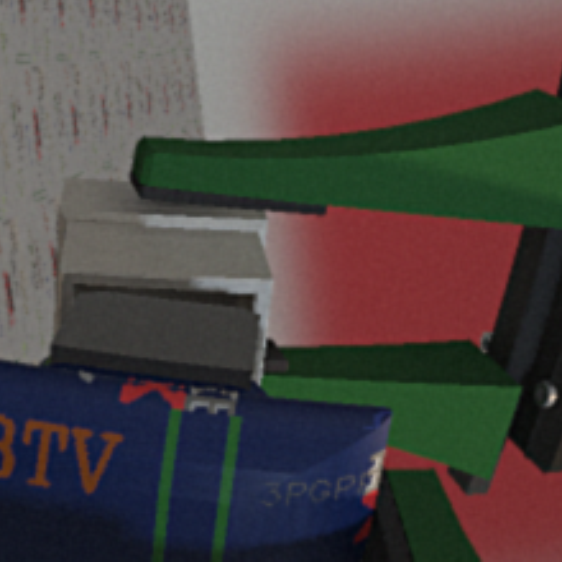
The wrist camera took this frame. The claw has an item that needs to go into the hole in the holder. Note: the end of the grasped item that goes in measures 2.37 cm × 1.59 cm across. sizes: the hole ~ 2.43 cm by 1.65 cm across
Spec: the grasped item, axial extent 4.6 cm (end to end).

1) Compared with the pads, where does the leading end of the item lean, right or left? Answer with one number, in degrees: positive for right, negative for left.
8
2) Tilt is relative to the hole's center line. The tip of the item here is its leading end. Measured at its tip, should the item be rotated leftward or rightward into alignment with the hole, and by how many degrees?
Leftward, 10°
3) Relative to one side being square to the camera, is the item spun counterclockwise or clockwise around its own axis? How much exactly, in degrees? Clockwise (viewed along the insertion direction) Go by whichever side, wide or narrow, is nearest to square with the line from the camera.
counterclockwise, 11°
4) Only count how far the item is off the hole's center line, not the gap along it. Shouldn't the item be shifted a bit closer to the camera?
No
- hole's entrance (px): (161, 344)
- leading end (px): (170, 340)
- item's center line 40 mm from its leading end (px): (114, 508)
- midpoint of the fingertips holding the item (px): (118, 486)
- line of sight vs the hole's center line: 28°
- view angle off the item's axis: 28°
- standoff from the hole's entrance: 1.8 mm
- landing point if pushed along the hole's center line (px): (169, 334)
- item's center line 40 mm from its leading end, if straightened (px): (183, 515)
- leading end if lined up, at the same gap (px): (161, 350)
